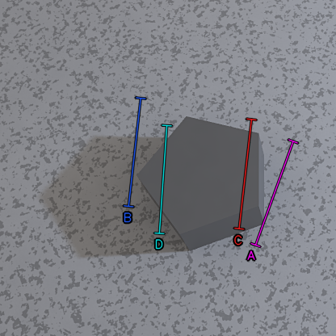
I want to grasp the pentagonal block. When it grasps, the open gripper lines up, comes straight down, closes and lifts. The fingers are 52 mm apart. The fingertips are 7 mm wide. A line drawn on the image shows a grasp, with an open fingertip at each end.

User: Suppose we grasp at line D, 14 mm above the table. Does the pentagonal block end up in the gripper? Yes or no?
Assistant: No
